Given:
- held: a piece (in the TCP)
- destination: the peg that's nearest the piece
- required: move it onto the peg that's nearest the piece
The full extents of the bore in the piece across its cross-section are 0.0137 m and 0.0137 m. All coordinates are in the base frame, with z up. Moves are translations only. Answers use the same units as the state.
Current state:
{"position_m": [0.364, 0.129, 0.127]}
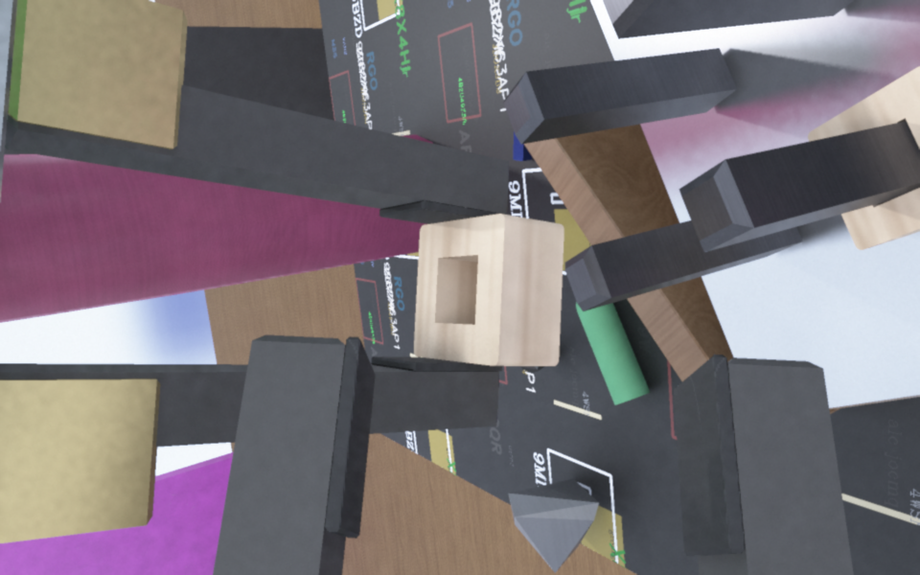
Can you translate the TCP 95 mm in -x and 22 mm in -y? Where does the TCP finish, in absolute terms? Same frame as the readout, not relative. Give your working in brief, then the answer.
Now at [0.364, 0.129, 0.127]
Move by [-0.095, -0.022, 0.000]
x: 0.364 - 0.095 = 0.269
y: 0.129 - 0.022 = 0.107
z: 0.127 + 0.000 = 0.127
Answer: [0.269, 0.107, 0.127]
